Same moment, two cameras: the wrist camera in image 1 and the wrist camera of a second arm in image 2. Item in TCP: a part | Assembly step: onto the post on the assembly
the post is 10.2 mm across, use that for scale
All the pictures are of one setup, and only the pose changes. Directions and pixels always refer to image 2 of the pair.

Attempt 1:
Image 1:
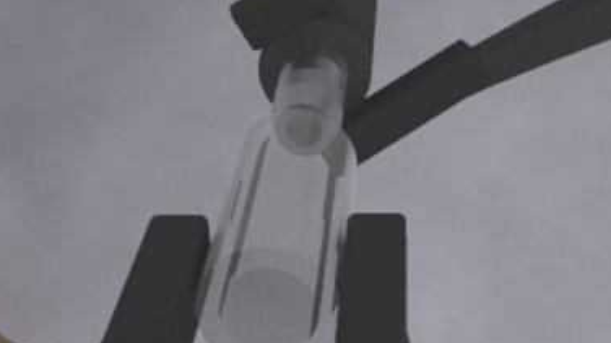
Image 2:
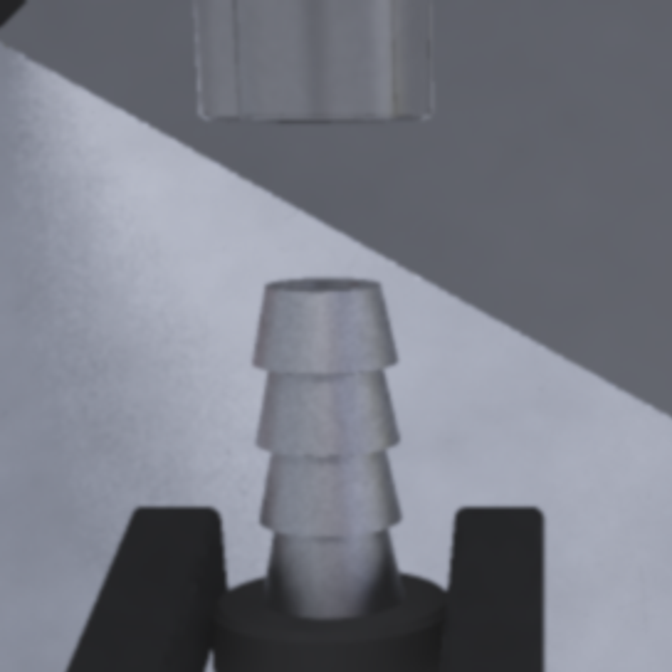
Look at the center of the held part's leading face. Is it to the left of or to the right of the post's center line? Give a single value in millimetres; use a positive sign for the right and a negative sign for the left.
0.0

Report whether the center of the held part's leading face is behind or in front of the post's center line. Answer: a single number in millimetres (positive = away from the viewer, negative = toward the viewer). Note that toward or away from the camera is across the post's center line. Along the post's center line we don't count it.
0.0

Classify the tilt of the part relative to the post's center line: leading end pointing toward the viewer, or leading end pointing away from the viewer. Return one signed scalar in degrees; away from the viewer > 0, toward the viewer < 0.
0.0
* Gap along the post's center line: 11.1 mm

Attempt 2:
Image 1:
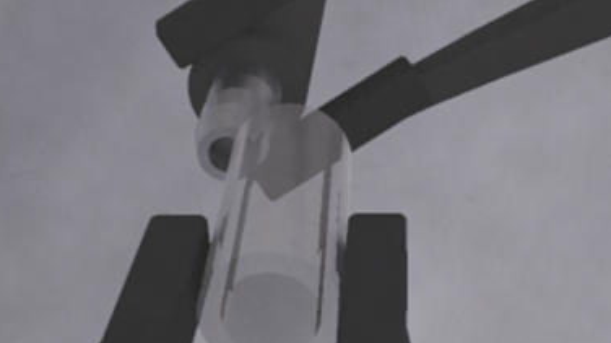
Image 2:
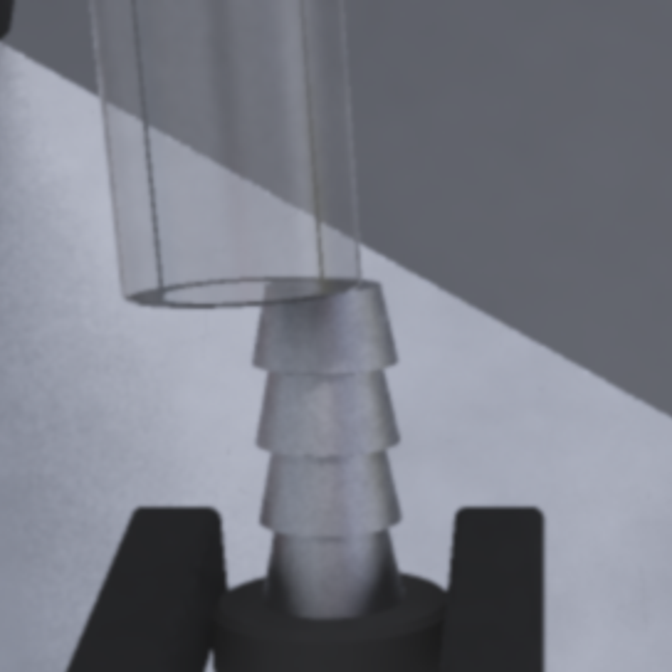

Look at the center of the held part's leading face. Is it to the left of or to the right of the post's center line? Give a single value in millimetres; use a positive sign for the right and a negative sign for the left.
-5.4

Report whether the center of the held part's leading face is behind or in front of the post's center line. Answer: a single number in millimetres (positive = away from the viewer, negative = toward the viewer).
-6.6
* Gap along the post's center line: 0.5 mm

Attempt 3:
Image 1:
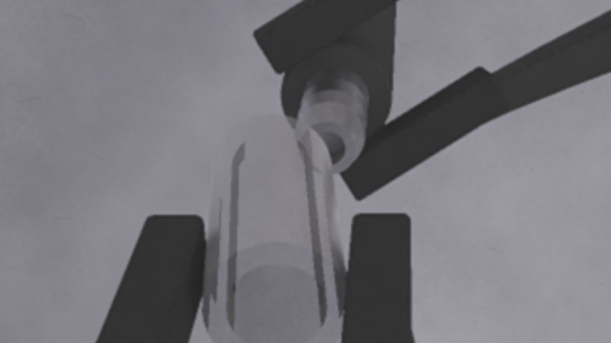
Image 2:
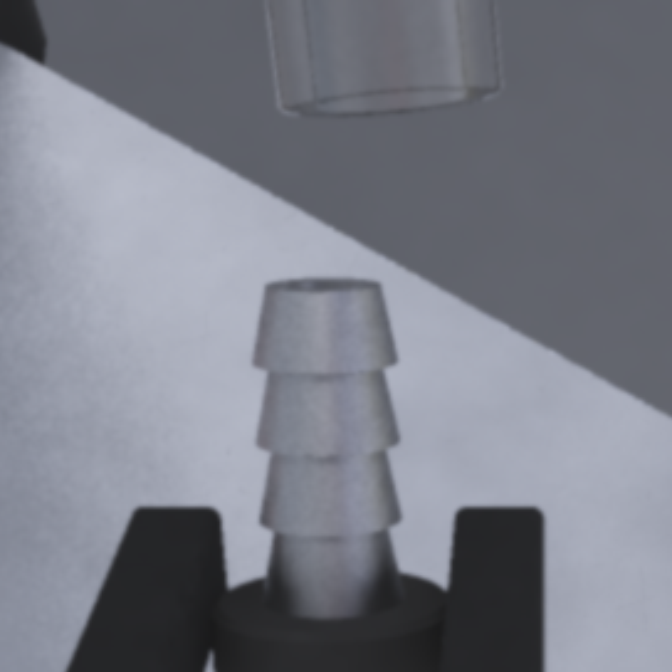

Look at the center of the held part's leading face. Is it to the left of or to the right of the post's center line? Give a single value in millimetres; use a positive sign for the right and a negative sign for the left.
5.1

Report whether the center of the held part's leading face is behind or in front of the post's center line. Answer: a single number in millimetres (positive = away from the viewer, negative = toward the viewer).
4.4

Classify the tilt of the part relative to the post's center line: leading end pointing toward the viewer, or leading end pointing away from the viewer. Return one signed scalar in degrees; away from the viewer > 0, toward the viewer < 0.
4.4
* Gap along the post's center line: 12.1 mm
